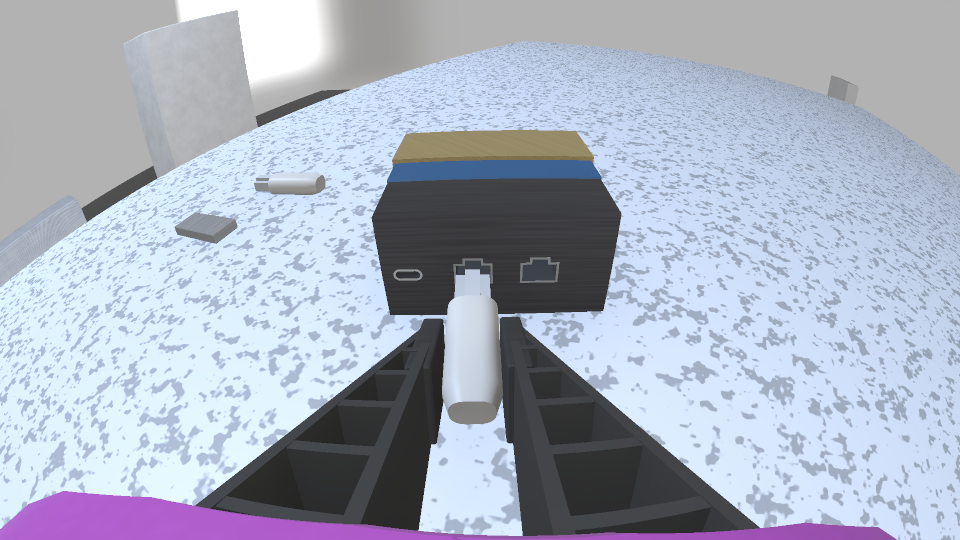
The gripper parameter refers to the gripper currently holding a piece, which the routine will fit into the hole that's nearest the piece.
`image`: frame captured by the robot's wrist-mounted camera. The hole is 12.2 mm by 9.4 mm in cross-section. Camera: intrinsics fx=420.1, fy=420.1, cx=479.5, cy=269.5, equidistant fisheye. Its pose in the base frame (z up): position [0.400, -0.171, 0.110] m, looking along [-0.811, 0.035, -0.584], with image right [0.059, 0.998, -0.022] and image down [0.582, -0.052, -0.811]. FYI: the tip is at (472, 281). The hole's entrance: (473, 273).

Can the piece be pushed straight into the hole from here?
Yes. It's lined up and straight, so push it straight in.
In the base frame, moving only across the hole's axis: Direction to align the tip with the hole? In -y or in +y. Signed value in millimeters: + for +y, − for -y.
0.1
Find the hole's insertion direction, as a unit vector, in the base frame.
[-1.00, 0.06, 0.00]
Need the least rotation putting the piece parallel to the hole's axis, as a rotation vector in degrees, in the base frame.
[0, 0, -1]
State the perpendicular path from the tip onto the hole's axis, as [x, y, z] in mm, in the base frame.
[0.0, 0.1, 0.0]
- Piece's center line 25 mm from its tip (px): (472, 332)
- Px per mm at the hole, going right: 2.8
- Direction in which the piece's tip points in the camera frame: [-0.01, -0.58, 0.81]
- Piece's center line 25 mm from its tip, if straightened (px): (471, 332)
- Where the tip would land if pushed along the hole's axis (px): (473, 273)
